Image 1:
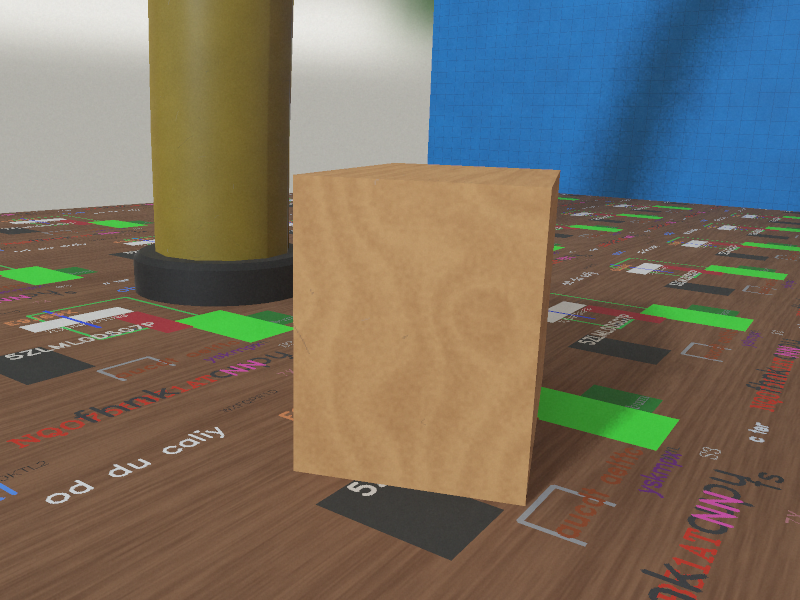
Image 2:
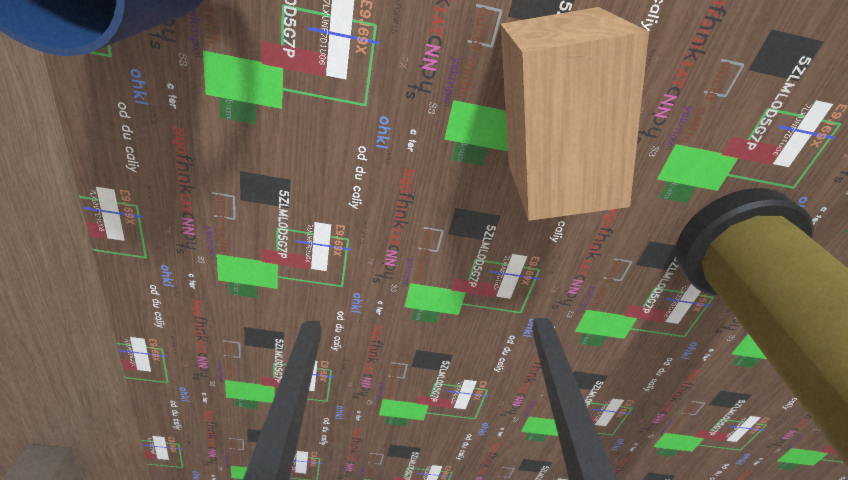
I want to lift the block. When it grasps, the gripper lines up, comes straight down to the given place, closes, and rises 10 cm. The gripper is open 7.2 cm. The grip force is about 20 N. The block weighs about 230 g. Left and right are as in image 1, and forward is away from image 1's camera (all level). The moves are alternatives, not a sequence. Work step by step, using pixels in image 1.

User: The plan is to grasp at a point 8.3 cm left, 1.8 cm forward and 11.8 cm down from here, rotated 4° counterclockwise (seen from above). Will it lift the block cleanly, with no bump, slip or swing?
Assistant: Open fingertips: (334, 183) and (577, 197)
Their height above the table: 6.7 cm
Way in: clear.
The fingers overlap it by 0.5 cm from their tips.
Width at the pads: 5.6 cm
Once gripped, the pads press on it about 5° from head-on.
Weight: about 230 g
Center of mass: (446, 298), 0.6 cm horizontally from the middle of where it's gripped
The pads can hold that.
Answer: Yes.

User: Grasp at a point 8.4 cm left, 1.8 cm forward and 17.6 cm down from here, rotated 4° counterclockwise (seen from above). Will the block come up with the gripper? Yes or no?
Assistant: Open fingertips: (330, 366) and (555, 398)
Their height above the table: 0.8 cm
Way in: clear.
The fingers overlap it by 6.4 cm from their tips.
Width at the pads: 5.8 cm
Once gripped, the pads press on it about 5° from head-on.
Weight: about 230 g
Center of mass: (446, 298), 0.7 cm horizontally from the middle of where it's gripped
The pads can hold that.
Answer: Yes

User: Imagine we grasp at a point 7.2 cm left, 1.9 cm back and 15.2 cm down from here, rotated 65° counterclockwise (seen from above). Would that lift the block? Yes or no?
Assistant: Open fingertips: (390, 370) and (577, 318)
Their height above the table: 3.3 cm
Way in: clear.
The fingers overlap it by 4.0 cm from their tips.
They meet a corner or a slope.
That's too steep for friction to hold.
Answer: No
